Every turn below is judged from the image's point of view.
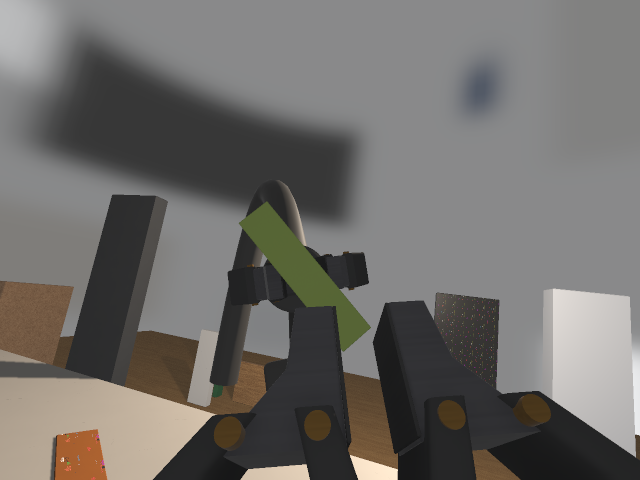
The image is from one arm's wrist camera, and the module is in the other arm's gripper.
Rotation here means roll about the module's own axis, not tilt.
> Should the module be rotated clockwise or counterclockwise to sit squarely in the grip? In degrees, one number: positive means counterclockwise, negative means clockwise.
-31.0
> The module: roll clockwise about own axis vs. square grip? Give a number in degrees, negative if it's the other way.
-31.0
